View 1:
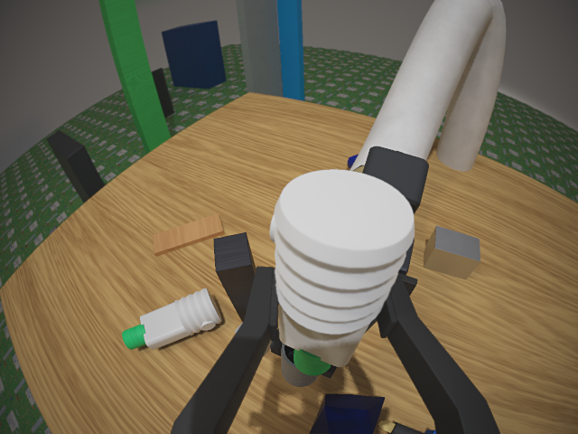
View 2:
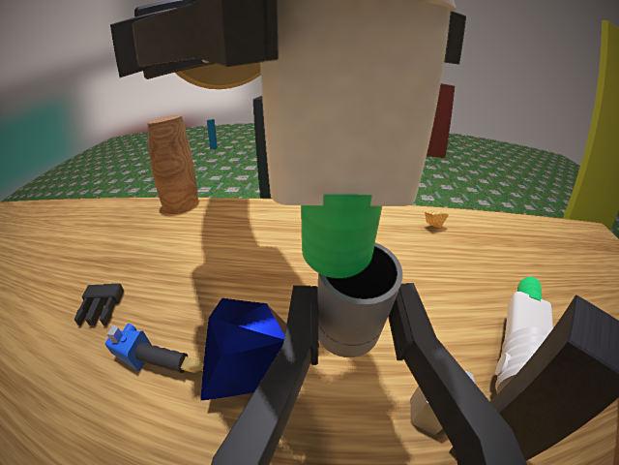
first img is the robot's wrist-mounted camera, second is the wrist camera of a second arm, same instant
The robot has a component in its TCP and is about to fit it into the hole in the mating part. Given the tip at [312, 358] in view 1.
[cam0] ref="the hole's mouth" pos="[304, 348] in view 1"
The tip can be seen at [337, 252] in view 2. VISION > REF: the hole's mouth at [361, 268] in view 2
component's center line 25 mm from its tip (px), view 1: [318, 338]
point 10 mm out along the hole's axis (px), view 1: [305, 341]
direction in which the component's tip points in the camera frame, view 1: [-0.02, 0.79, 0.61]
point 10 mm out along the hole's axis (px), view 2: [365, 244]
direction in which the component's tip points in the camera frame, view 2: [0.00, 0.74, 0.67]
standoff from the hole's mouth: 2.4 mm
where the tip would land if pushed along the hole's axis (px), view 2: [336, 257]
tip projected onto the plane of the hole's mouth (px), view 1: [312, 360]
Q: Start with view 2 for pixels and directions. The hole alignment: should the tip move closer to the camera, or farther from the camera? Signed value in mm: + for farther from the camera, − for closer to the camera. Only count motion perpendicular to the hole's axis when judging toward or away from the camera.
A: -3.0
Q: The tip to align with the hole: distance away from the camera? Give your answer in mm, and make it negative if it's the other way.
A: -3.0
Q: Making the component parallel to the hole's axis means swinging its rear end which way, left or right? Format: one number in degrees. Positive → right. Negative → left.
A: 0
